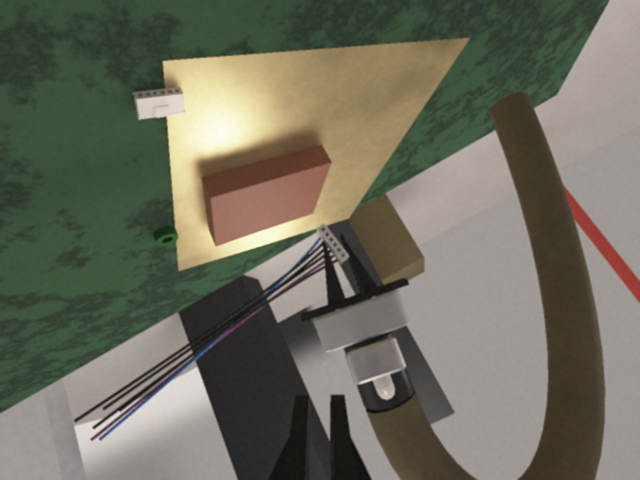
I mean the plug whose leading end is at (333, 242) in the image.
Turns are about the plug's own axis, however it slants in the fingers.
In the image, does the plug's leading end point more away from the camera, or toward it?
Toward
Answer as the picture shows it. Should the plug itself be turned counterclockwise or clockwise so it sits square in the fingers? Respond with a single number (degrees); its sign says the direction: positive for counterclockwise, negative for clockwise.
-17.6
